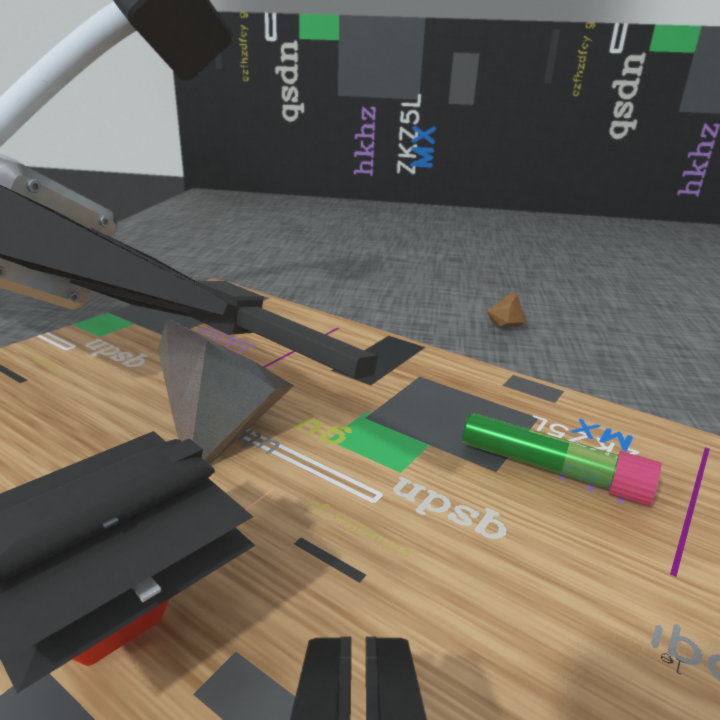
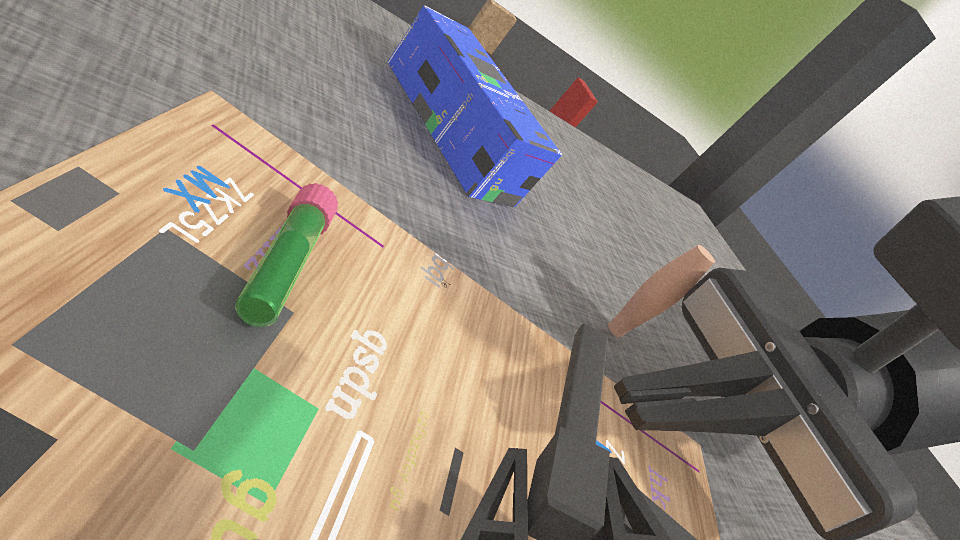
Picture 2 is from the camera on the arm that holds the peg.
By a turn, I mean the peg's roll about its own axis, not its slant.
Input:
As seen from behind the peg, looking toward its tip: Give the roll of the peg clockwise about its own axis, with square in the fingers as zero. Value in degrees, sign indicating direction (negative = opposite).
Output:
+20
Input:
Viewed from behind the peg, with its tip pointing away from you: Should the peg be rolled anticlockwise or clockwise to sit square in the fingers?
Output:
Anticlockwise
